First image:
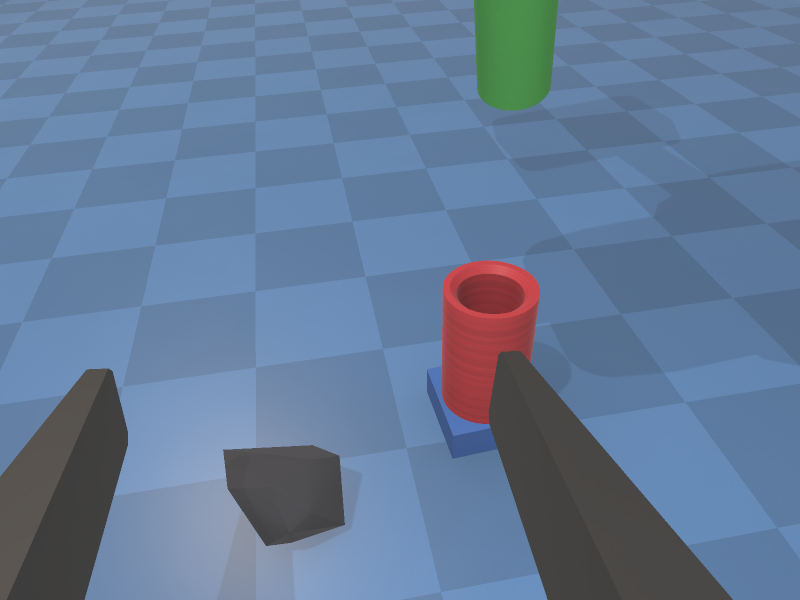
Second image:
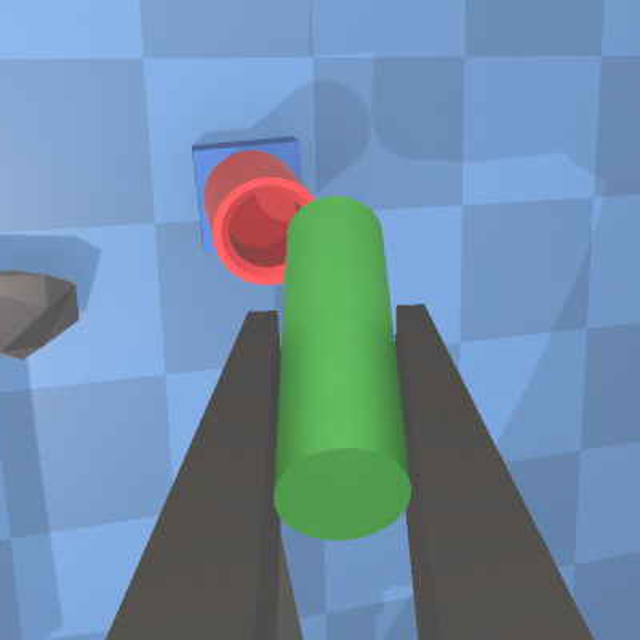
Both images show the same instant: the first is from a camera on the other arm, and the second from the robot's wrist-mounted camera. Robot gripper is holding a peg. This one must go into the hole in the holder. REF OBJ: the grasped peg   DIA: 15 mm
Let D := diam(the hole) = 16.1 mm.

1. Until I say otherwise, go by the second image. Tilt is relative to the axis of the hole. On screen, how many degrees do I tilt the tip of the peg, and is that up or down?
19°, down
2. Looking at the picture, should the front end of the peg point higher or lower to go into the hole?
lower
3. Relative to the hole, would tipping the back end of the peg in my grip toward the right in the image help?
Yes
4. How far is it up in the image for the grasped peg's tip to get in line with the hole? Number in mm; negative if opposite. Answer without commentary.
-10
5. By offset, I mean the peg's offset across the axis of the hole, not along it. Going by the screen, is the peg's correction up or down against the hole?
The correction is down on the screen.
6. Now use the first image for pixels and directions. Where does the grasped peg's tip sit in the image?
[513, 84]
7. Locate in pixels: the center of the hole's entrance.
[491, 287]
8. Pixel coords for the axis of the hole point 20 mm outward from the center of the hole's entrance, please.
[496, 214]
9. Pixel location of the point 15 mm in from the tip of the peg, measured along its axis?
[515, 20]
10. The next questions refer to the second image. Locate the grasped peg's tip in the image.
[335, 236]
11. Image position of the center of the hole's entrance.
[270, 231]
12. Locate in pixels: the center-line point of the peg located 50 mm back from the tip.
[343, 487]
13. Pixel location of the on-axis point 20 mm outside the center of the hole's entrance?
[283, 257]
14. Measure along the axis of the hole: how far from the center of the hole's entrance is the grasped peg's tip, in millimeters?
44 mm
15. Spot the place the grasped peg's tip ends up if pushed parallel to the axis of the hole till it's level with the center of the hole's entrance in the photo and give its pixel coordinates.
[293, 183]
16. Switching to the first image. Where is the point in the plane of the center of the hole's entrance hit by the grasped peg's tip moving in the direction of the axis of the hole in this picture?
[499, 262]
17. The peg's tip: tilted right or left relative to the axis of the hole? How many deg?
Right, 3°
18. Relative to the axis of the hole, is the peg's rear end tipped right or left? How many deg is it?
Left, 3°
